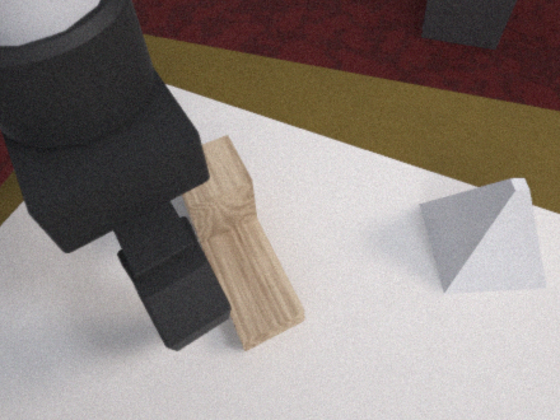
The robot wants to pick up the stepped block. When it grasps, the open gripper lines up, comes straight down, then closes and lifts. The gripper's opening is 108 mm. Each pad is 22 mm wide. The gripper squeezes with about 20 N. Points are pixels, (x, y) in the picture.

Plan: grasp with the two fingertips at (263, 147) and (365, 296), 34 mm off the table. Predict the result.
The fingers miss it, and close on air.
